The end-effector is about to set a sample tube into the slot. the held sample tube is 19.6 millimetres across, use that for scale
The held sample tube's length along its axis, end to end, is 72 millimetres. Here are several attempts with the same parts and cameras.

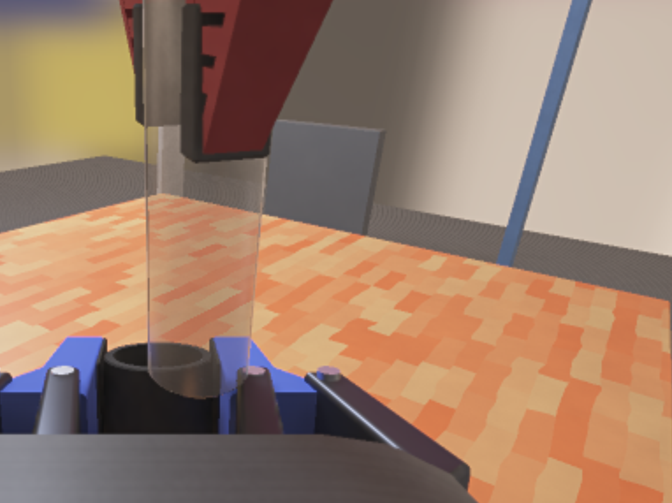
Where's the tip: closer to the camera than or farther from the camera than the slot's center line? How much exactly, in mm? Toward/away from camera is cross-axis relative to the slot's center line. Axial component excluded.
Closer, 25 mm
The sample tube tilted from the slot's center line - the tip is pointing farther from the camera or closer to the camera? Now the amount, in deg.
Farther, 18.6 deg
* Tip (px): (197, 370)

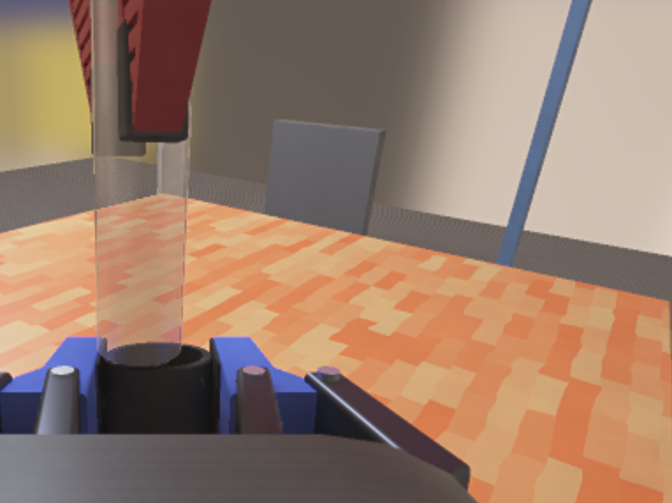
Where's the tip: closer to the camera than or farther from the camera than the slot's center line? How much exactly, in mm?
Closer, 6 mm
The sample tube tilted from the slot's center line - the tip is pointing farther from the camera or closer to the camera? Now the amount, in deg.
Farther, 11.1 deg
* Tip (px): (139, 350)

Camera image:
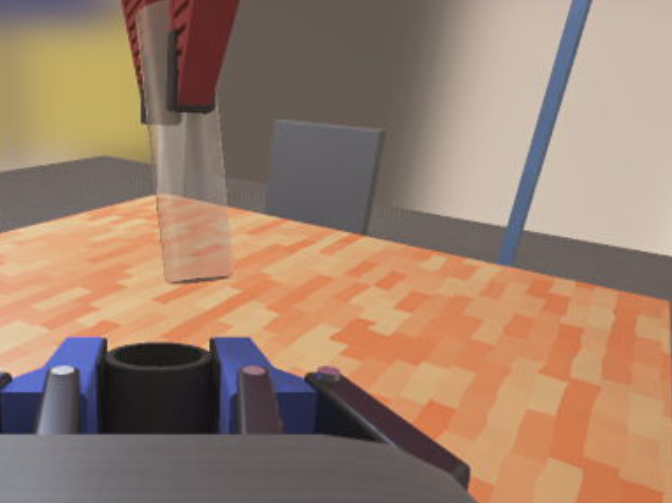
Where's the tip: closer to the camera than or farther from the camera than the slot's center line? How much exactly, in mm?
Farther, 26 mm
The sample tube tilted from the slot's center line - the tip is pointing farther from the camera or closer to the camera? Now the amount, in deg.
Closer, 3.2 deg
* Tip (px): (199, 280)

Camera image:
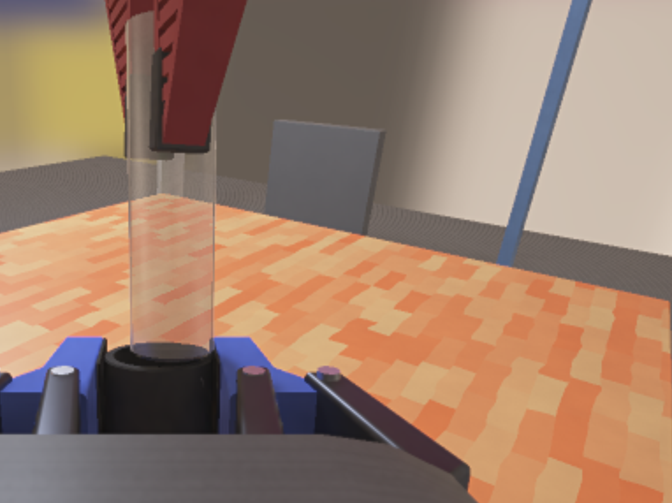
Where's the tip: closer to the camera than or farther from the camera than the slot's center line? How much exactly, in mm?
Closer, 4 mm
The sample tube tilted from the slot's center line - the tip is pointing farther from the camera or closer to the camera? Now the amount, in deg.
0.0 deg
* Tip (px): (171, 351)

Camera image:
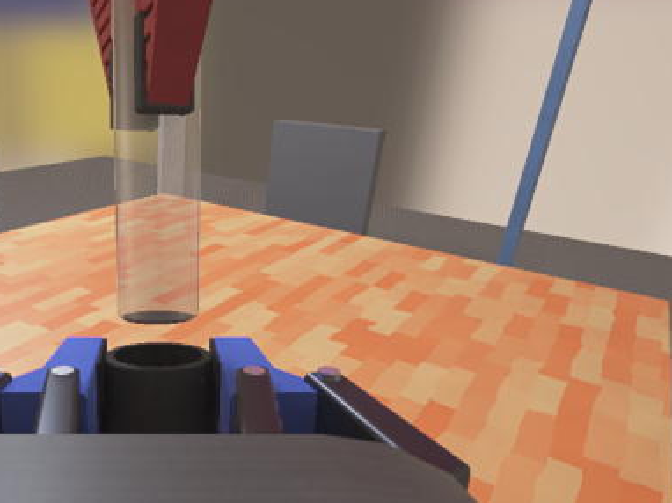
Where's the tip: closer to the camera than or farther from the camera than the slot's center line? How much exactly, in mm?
0 mm
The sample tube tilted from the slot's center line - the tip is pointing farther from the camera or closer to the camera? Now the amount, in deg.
0.0 deg
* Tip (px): (157, 316)
